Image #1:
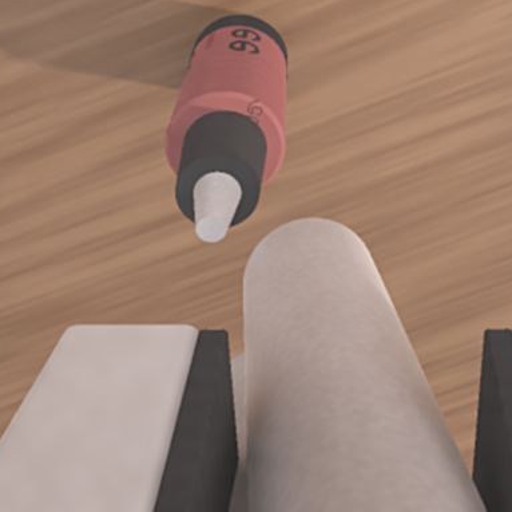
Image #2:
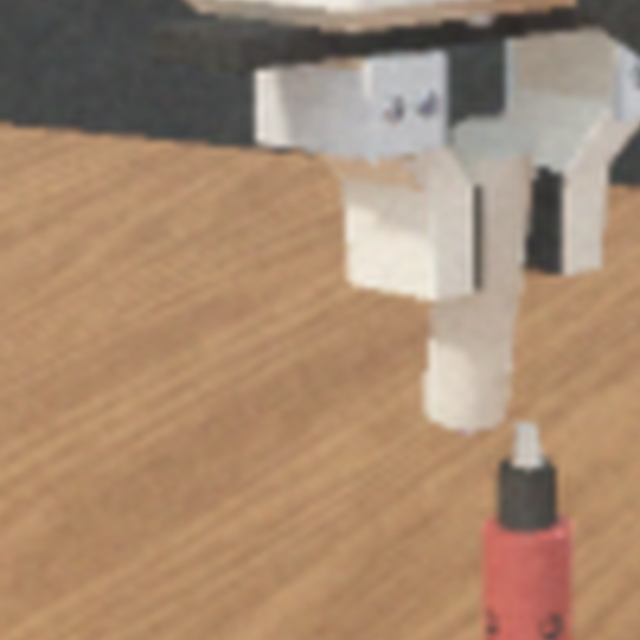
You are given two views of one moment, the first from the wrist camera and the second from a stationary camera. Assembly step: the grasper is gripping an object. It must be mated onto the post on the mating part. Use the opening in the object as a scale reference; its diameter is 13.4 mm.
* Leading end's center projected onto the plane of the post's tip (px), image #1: (308, 256)
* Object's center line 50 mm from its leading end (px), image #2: (490, 171)

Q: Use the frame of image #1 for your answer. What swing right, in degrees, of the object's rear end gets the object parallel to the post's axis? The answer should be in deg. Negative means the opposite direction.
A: -3.2

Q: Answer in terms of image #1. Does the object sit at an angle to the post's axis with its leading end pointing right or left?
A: Left
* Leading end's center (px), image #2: (464, 409)
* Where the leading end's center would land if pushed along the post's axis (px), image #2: (465, 433)
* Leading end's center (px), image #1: (309, 281)
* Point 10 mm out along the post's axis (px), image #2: (525, 373)

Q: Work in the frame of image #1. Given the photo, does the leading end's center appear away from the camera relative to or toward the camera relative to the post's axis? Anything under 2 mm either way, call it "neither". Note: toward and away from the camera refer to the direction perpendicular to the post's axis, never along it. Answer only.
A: Away
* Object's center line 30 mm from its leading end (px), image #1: (347, 446)
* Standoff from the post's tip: 4.5 mm
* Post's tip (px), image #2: (525, 423)
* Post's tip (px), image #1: (211, 229)

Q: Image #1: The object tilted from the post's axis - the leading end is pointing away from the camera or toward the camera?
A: Away
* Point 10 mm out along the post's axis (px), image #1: (201, 284)
